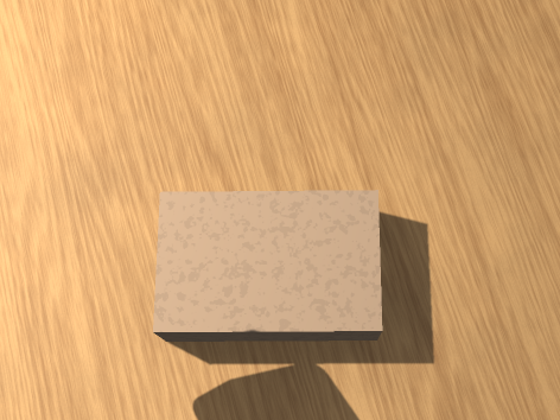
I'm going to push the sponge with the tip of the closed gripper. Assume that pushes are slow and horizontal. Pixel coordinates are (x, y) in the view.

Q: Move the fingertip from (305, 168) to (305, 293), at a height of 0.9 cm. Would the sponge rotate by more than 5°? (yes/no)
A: yes

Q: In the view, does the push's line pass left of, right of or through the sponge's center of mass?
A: Right of it

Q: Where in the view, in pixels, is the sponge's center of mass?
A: (270, 267)

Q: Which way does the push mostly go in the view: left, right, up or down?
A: down
